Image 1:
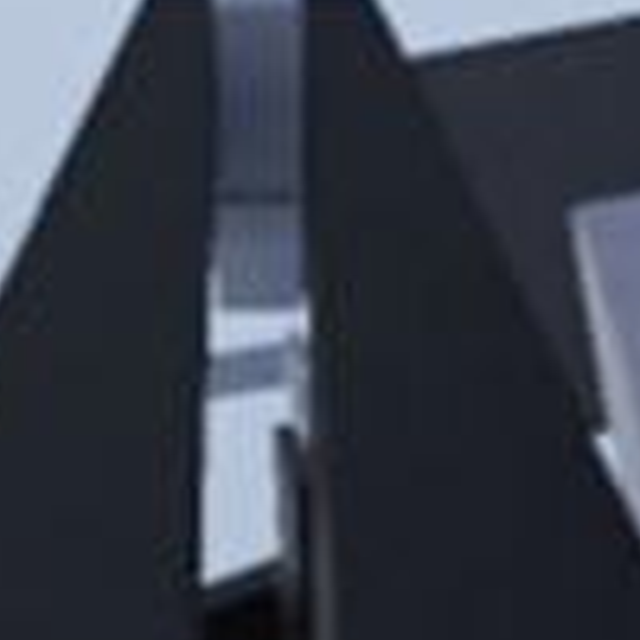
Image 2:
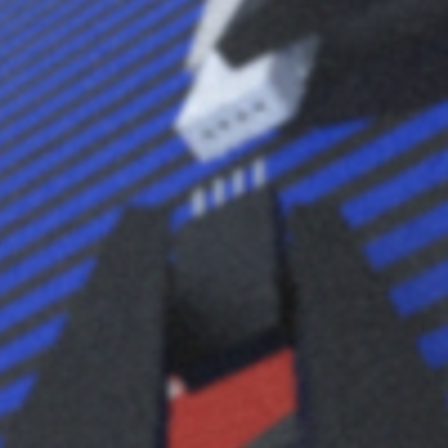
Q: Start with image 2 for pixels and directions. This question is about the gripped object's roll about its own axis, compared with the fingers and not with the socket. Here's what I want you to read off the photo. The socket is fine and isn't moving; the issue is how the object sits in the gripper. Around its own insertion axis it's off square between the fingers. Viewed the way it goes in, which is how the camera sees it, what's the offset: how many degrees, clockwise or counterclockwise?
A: 28 degrees counterclockwise

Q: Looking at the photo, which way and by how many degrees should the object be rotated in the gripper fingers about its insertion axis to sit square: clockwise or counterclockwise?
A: clockwise, 28°

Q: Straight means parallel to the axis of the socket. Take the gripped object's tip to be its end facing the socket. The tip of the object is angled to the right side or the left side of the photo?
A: It is angled to the left side.

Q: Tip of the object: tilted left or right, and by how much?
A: Left by 11°

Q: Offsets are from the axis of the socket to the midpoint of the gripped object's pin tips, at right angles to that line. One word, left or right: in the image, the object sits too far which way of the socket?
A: right

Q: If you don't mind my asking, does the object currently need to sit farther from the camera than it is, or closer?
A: closer

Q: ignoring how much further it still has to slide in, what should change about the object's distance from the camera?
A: make it closer

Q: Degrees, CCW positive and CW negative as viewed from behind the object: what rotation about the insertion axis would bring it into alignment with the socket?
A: 8°

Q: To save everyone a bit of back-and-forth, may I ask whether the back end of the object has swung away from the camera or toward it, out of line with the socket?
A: Toward
